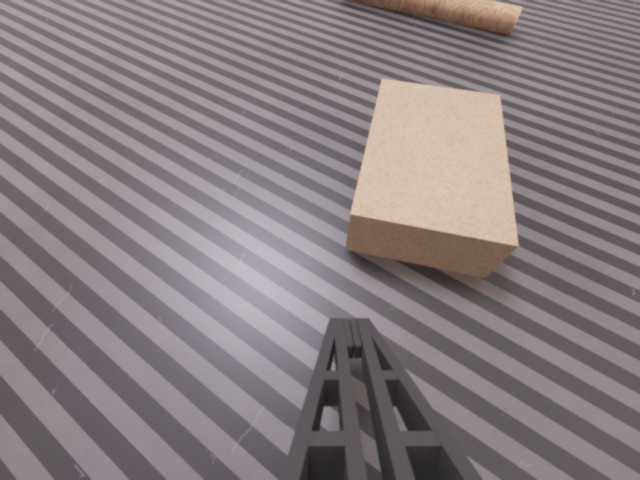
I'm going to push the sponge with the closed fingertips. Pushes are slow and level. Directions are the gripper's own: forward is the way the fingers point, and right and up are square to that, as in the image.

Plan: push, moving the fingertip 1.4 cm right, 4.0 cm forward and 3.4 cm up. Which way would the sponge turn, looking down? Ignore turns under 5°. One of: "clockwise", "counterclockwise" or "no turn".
clockwise
